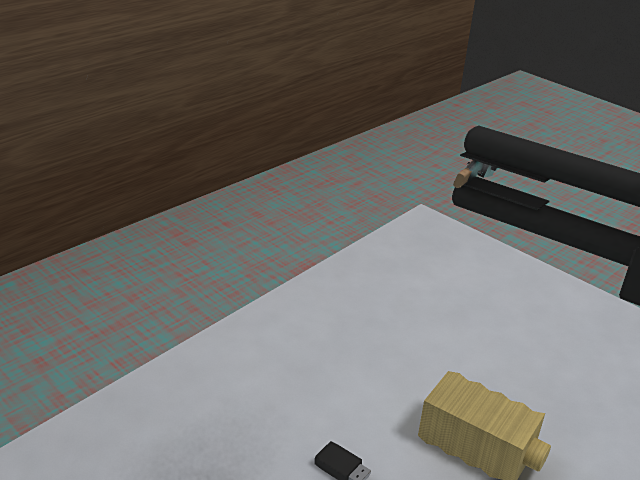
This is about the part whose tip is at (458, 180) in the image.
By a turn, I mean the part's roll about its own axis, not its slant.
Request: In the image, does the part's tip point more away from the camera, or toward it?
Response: Toward
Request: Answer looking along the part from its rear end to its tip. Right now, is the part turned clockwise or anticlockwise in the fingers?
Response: Anticlockwise
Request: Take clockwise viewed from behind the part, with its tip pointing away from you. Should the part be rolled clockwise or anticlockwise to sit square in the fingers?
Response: Clockwise
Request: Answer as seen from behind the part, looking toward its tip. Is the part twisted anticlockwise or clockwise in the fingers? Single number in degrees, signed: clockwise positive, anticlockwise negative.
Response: -11
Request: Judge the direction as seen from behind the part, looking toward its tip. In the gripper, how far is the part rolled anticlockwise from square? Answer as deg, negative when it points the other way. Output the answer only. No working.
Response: 11
